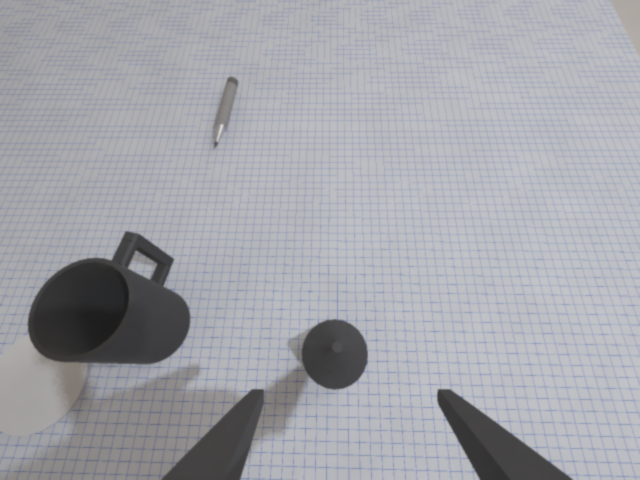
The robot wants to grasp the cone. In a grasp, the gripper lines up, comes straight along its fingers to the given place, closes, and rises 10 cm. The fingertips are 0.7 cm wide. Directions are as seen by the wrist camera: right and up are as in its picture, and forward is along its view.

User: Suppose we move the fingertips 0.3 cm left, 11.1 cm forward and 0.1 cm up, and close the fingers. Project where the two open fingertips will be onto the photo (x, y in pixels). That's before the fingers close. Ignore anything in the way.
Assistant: (284, 326) and (381, 326)

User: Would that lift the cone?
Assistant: No

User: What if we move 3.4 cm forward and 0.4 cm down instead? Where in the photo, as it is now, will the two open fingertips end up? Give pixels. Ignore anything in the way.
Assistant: (274, 372) and (414, 372)

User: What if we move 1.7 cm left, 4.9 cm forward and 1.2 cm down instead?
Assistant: (250, 375) and (379, 374)

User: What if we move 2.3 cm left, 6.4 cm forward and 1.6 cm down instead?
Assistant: (246, 371) and (365, 370)
